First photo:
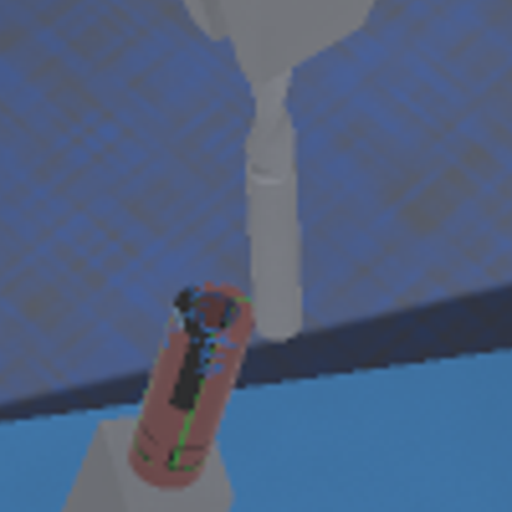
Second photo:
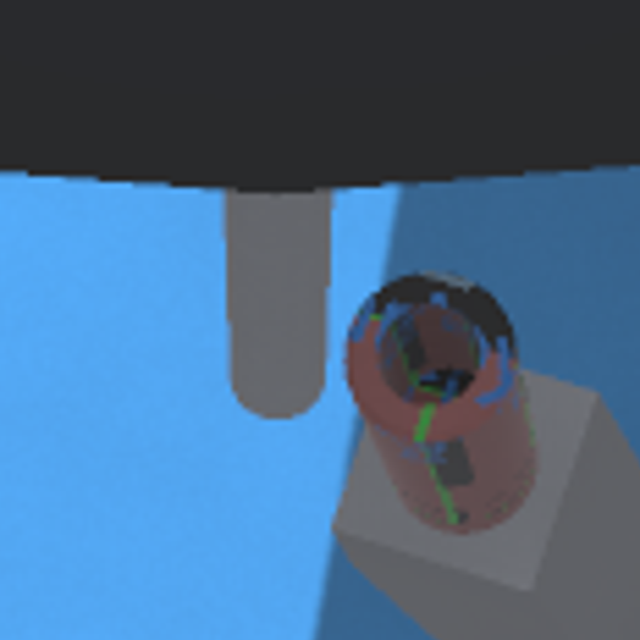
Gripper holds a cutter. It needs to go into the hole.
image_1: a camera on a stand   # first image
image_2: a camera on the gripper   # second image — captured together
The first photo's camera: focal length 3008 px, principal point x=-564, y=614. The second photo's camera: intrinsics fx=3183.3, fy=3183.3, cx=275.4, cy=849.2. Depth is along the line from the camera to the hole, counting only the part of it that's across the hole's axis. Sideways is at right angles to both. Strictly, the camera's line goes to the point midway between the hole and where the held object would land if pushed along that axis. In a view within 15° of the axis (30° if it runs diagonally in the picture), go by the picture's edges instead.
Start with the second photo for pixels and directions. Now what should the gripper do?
Tilt the cutter's tail end 6.8° left and 12.2° toward the bottom of the picture, pivoting on its leading end. Move the cutter 6.9 mm right and 2.0 mm toward the top of the picture. Then slide it straight in.
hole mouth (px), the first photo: x=215, y=310
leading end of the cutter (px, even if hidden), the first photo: x=278, y=325
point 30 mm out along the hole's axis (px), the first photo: x=278, y=115
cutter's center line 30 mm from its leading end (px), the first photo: x=268, y=131
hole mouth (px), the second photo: x=429, y=355
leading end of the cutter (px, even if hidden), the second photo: x=277, y=379
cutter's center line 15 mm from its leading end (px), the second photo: x=278, y=232
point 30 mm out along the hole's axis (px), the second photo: x=373, y=183
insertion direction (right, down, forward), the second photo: [0.12, 0.07, 0.99]
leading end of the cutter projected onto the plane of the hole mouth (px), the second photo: x=288, y=398
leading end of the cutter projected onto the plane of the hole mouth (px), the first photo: x=269, y=350
